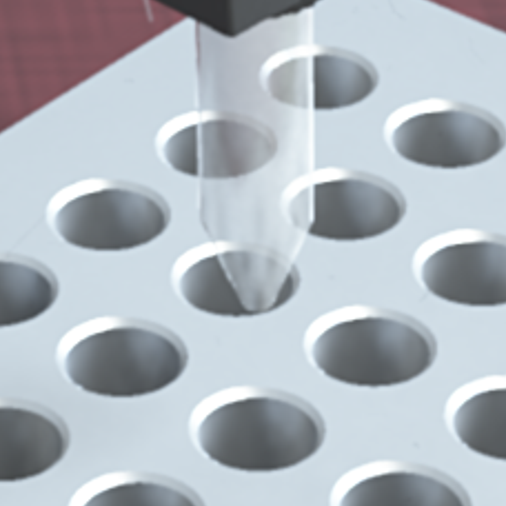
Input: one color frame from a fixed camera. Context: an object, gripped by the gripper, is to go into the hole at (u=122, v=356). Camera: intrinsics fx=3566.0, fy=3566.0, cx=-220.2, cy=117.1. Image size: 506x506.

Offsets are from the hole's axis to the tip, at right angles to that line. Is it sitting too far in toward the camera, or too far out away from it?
Too far in toward the camera
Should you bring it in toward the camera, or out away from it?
Out away from it
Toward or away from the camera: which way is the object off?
Toward the camera
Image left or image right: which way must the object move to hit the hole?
Image left
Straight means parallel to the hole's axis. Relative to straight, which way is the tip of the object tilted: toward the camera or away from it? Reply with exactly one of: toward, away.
toward
